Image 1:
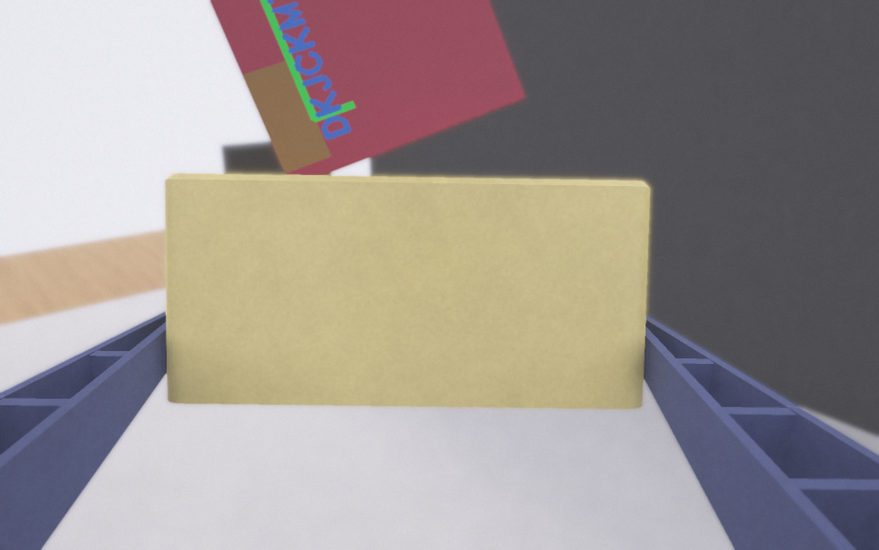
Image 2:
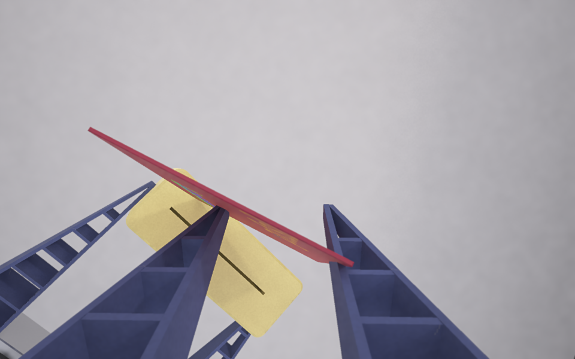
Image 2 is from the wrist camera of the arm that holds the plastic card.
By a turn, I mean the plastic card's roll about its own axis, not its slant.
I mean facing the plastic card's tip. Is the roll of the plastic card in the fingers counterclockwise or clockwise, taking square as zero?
counterclockwise

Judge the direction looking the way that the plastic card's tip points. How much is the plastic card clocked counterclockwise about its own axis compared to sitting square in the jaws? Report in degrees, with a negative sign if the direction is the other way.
-26

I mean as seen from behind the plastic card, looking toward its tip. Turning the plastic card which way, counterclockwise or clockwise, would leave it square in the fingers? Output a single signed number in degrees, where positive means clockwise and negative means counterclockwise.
-26

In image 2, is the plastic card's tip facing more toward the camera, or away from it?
away

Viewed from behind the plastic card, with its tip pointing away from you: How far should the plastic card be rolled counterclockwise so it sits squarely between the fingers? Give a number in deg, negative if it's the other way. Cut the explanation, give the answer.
26
